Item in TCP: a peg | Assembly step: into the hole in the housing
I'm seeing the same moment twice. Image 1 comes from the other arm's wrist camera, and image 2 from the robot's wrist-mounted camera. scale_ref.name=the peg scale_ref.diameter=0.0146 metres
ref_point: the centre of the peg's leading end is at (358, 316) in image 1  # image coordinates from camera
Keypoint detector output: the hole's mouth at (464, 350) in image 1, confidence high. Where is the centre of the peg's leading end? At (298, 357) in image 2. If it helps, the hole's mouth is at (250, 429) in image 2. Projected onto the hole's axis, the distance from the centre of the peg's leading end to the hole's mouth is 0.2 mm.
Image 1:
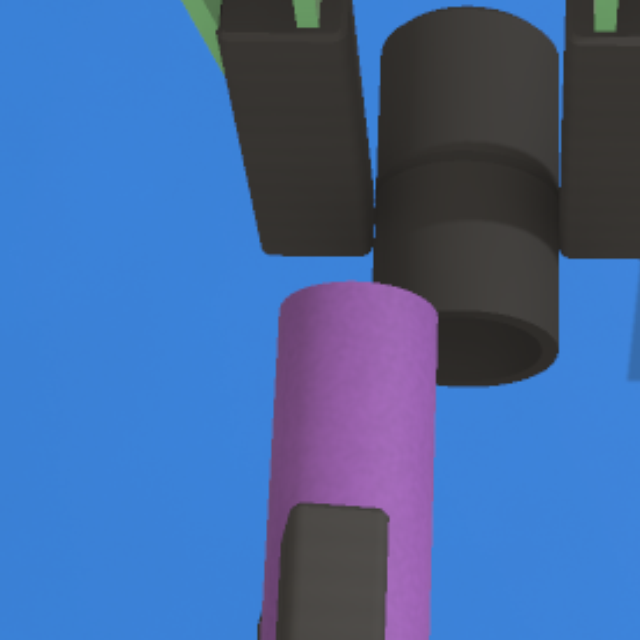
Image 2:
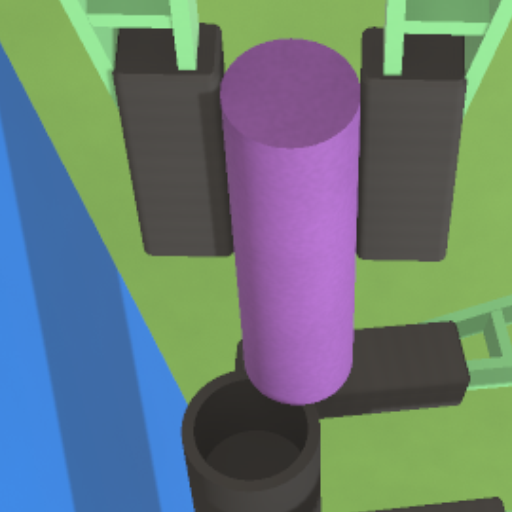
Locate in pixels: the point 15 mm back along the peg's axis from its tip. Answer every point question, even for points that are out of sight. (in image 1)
(352, 467)

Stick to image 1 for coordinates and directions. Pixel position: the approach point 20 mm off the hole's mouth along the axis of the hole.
(460, 547)

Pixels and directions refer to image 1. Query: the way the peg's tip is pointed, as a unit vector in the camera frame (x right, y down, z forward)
[0.00, -0.94, 0.34]

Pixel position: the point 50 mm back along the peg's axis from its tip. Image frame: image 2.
(291, 116)

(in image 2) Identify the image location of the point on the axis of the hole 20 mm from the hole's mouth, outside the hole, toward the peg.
(243, 350)

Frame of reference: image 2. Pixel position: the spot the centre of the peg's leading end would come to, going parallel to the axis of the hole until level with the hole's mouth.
(298, 357)

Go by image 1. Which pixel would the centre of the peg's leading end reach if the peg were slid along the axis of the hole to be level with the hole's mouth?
(358, 314)

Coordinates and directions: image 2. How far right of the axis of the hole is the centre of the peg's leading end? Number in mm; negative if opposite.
6.8

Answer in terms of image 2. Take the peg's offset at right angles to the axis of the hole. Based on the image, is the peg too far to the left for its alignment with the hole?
No

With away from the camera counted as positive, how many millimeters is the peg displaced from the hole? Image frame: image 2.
10.4 mm

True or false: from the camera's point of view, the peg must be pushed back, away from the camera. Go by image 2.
False

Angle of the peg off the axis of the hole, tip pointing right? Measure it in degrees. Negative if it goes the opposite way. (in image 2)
0

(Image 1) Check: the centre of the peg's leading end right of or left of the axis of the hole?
Left

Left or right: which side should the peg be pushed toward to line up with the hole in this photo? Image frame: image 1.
right

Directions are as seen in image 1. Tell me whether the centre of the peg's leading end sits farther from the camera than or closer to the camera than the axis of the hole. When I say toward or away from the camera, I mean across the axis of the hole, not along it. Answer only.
Closer

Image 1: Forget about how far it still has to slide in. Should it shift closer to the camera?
No
